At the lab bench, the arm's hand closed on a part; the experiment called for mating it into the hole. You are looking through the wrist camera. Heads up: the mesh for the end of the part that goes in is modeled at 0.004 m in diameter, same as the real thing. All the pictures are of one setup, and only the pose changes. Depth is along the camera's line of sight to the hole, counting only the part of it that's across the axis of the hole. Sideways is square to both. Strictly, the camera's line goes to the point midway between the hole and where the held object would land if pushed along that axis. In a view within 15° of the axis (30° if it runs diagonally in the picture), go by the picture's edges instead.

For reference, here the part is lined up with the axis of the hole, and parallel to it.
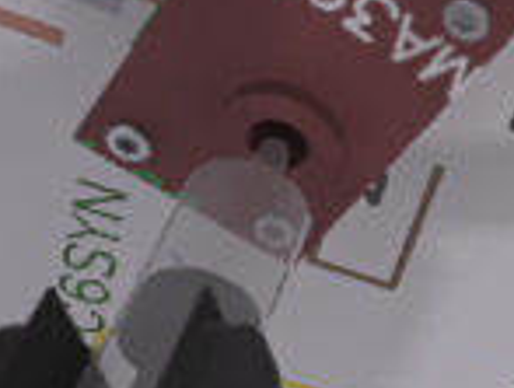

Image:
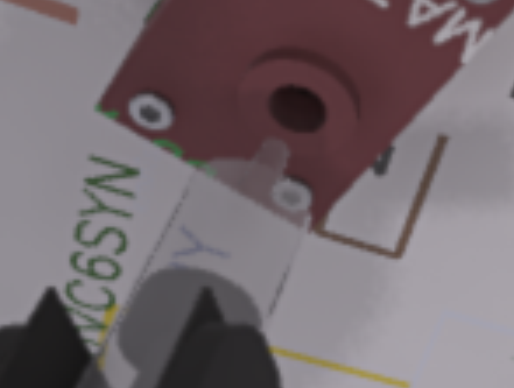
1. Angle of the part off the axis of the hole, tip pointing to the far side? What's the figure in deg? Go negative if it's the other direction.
-1.2

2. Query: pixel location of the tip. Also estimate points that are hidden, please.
(276, 148)

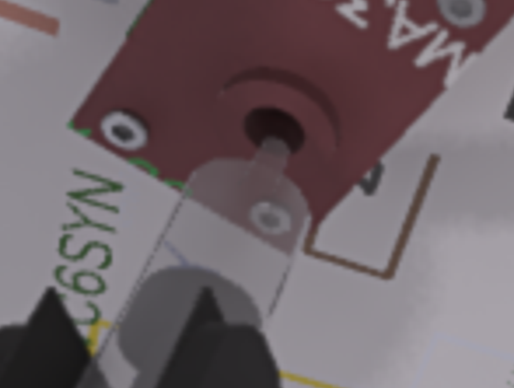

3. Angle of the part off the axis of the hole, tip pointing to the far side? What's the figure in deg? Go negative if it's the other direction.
-0.2

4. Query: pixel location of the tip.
(276, 148)

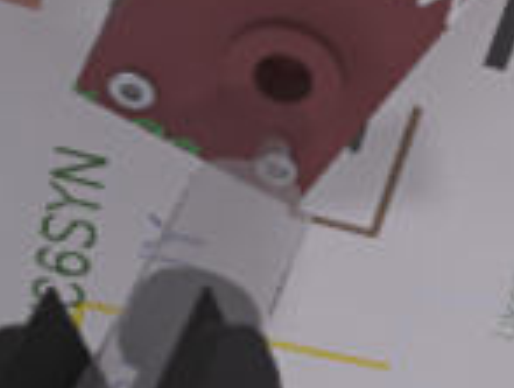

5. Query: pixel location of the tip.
(276, 148)

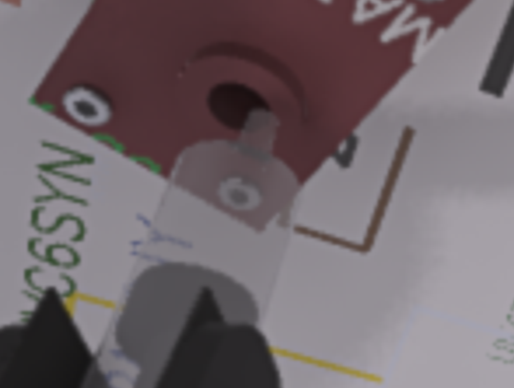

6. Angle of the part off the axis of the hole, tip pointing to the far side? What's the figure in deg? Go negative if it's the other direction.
-3.4

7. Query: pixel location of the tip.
(264, 119)

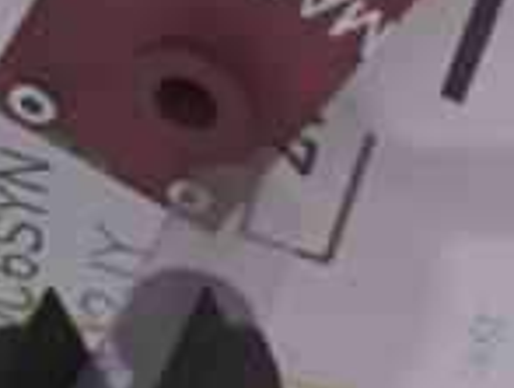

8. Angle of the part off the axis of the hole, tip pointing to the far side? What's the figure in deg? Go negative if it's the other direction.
2.5

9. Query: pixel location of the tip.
(267, 157)

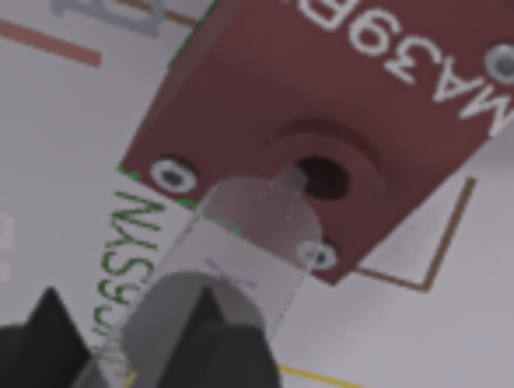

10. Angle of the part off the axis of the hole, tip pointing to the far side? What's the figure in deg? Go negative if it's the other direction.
8.0

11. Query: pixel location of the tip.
(293, 175)

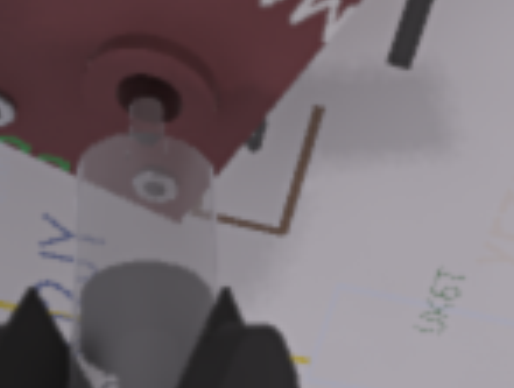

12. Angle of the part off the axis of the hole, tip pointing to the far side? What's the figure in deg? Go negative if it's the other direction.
-0.5

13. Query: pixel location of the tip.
(147, 107)
